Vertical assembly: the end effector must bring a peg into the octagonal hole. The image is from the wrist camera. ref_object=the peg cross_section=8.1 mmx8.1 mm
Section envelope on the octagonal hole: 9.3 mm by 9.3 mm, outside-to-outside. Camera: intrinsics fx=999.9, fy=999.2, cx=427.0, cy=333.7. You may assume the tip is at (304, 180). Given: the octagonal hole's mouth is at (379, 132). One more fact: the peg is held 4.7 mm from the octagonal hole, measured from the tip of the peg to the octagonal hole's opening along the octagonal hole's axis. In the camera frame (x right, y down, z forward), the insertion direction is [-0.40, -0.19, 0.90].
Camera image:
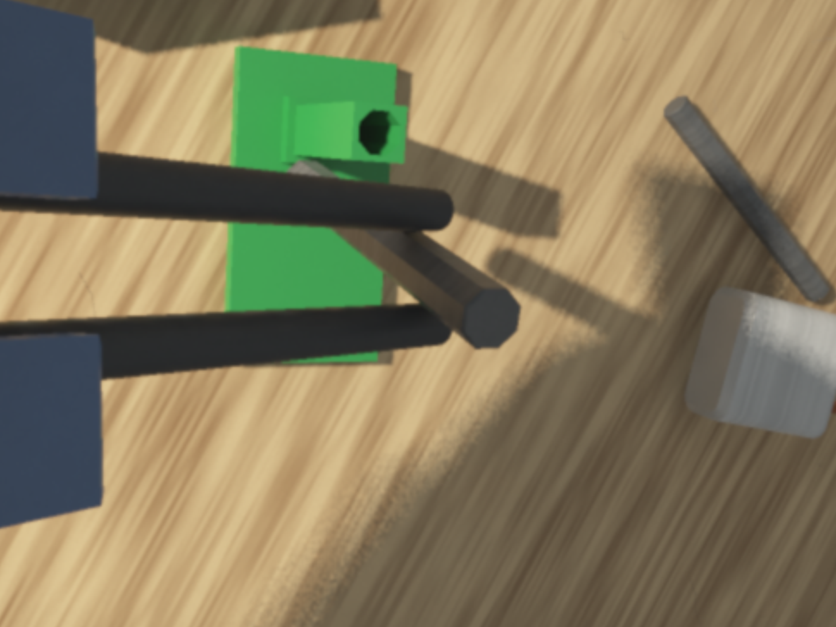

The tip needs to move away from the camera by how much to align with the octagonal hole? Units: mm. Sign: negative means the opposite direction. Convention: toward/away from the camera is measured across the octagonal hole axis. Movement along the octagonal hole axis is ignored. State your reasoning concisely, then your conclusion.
Tip at (304, 180), octagonal hole at (379, 132)
Gap along the axis ≈ 4.7 mm
Pushed straight in, it lands at (298, 179)
Its miss has a component of 78.2 px toward the camera
Scale that way ≈ 4.59 px/mm
Offset = 78.2 / 4.59 = 17.0 mm
Answer: 17.0

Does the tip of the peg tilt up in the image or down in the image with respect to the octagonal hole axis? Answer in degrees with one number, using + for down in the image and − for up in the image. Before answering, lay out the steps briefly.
Tip at (304, 180)
50 mm back along its center line: (391, 244)
If it were straight, that would be at (398, 195)
The difference has a component of 49.8 px down in the image
At about 6.41 px/mm, that's 49.8 / 6.41 = 7.8 mm
Its back end leans asin(7.8 / 50) = 9° that way, so its tip points up in the image
Answer: -9

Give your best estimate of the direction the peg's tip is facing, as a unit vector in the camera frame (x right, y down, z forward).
[-0.38, -0.34, 0.86]
